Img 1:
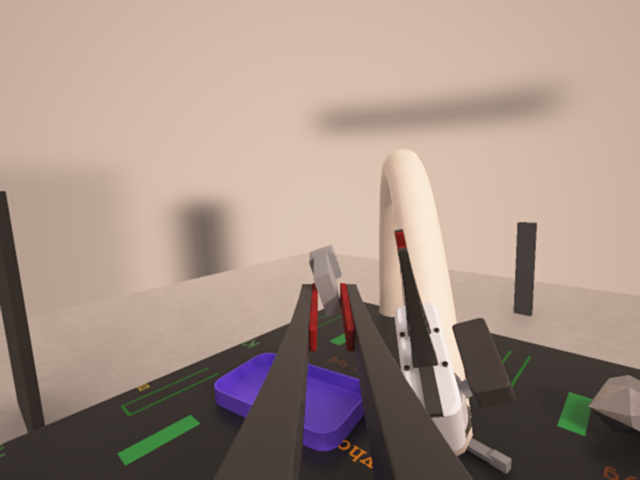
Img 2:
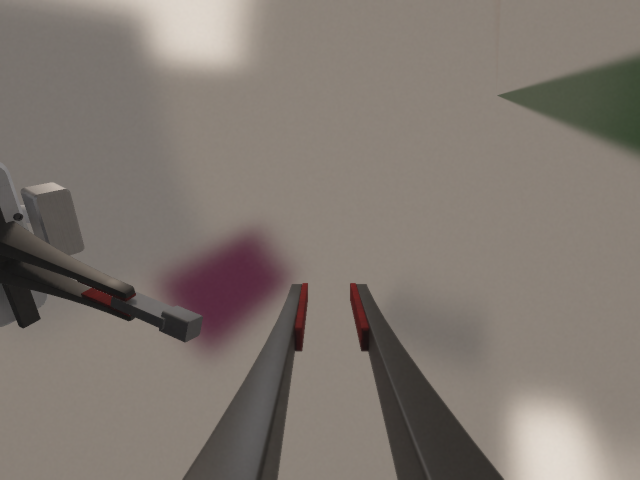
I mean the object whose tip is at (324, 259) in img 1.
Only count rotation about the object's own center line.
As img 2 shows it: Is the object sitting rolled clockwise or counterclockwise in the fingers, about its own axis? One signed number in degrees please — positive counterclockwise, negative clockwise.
-19

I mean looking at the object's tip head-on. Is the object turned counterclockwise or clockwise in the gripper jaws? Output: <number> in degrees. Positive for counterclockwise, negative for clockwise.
-19

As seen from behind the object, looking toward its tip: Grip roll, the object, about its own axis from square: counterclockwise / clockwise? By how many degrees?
counterclockwise, 19 degrees

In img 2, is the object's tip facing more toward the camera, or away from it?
toward

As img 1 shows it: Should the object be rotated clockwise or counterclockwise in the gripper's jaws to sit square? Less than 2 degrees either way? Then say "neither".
clockwise
